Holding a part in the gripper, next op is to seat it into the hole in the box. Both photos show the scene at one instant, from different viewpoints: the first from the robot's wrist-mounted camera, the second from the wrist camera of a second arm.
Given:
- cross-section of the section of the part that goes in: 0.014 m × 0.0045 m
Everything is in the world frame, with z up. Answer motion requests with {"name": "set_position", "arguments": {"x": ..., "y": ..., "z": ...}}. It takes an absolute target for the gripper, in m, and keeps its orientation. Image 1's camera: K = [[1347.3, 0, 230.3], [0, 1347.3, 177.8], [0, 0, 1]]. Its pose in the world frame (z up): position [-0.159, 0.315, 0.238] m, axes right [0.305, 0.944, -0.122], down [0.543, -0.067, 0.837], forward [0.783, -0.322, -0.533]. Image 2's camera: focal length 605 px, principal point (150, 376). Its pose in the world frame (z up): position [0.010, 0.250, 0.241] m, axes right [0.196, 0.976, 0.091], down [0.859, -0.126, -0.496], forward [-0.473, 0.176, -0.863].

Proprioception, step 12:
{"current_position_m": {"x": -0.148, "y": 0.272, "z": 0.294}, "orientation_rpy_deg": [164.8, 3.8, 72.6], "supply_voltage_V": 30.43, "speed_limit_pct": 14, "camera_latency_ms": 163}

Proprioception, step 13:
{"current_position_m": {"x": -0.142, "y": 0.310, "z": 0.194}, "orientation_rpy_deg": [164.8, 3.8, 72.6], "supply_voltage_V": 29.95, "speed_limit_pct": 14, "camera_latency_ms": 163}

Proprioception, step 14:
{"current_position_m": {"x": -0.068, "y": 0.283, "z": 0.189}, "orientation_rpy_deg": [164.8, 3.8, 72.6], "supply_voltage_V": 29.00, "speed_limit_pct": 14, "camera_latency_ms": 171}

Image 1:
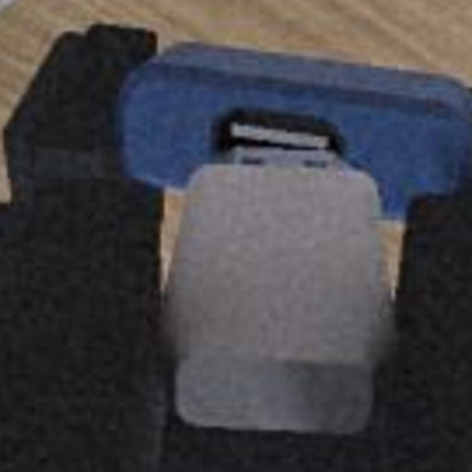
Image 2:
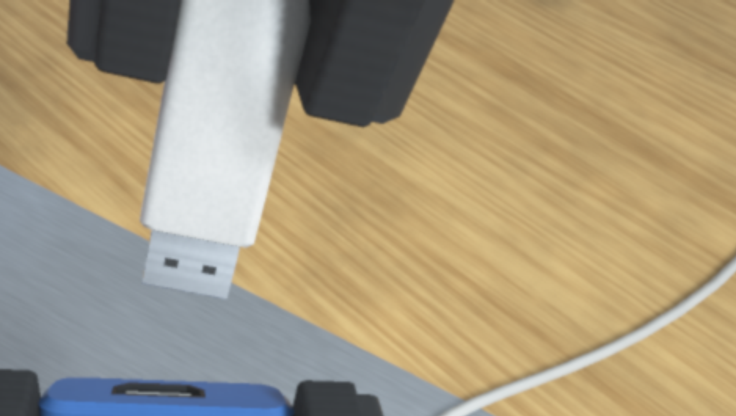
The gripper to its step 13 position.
{"name": "set_position", "arguments": {"x": -0.142, "y": 0.310, "z": 0.194}}
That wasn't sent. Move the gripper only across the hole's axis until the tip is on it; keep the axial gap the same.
{"name": "set_position", "arguments": {"x": -0.068, "y": 0.279, "z": 0.190}}
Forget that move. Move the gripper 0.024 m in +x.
{"name": "set_position", "arguments": {"x": -0.044, "y": 0.283, "z": 0.189}}
